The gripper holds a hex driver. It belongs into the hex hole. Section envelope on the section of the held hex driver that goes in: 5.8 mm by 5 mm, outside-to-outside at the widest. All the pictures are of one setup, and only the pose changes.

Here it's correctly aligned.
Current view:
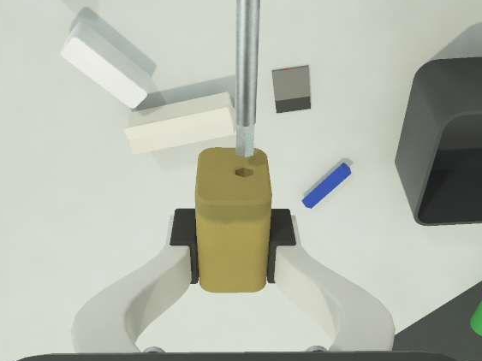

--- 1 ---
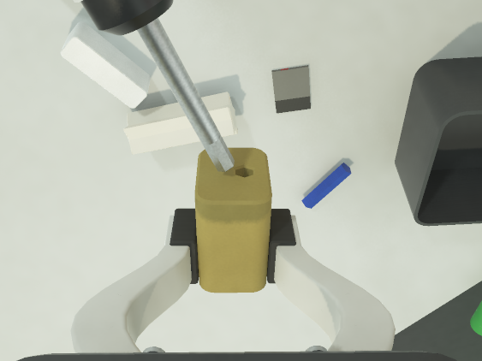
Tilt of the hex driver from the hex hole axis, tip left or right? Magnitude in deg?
right, 25°

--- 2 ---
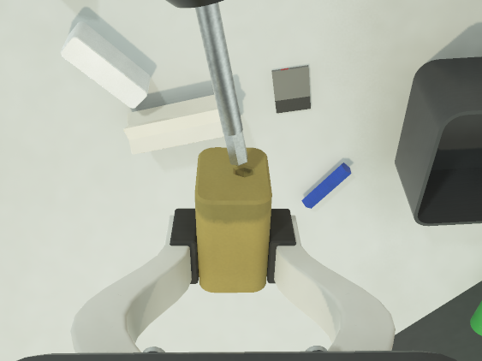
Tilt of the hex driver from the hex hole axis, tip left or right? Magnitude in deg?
right, 11°

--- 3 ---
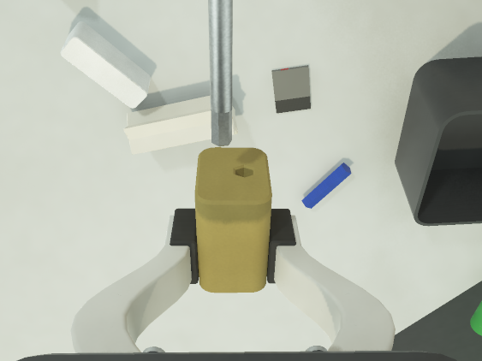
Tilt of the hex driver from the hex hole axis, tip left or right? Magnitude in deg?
0°

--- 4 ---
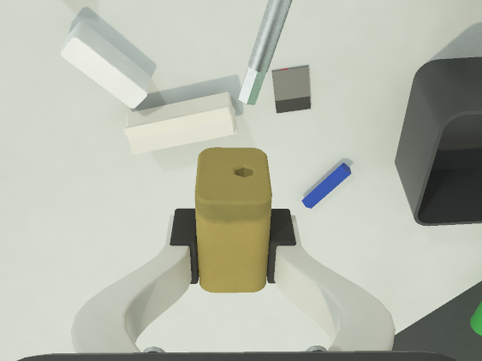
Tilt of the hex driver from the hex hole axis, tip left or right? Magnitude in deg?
left, 16°

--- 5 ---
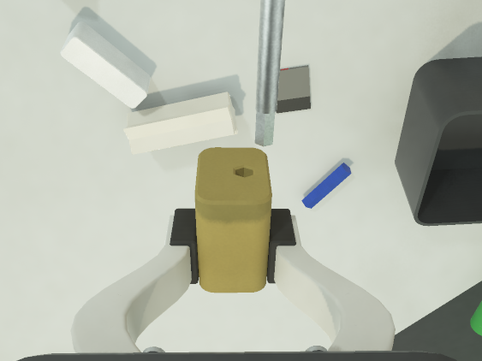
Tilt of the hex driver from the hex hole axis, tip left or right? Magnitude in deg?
left, 1°

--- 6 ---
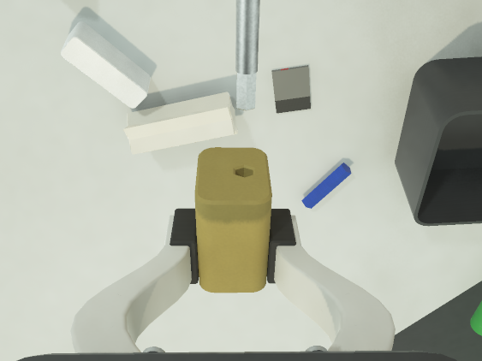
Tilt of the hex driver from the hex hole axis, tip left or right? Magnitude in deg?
0°

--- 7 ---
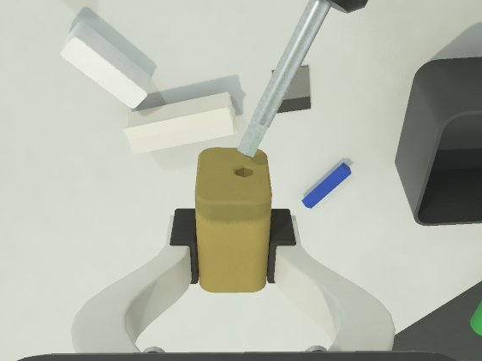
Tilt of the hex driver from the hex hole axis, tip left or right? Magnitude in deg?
left, 25°
